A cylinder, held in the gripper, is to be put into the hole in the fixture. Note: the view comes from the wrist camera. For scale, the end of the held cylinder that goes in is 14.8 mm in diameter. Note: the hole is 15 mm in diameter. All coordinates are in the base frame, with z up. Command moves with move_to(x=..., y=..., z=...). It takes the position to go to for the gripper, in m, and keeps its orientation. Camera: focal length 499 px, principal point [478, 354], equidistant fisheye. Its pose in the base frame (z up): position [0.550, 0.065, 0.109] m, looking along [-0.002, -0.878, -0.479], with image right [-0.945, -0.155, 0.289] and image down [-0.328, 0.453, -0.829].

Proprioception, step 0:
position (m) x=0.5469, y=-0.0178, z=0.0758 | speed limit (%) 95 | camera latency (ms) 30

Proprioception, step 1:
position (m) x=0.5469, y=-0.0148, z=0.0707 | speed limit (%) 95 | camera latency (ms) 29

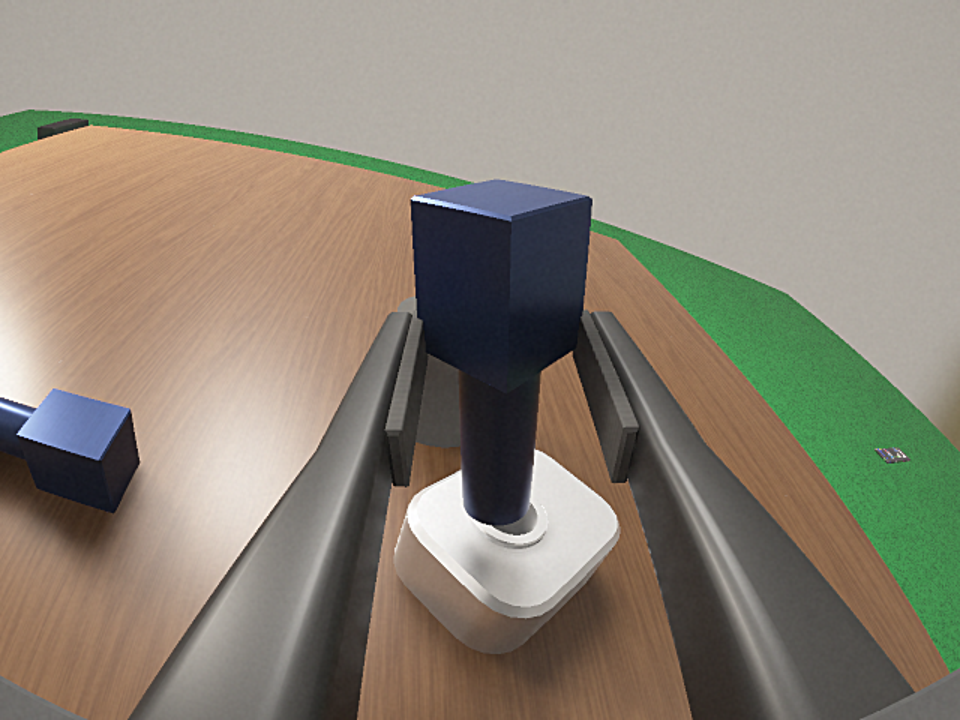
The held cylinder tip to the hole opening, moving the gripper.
move_to(x=0.5418, y=-0.0232, z=0.0622)
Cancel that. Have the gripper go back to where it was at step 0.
move_to(x=0.5469, y=-0.0178, z=0.0758)
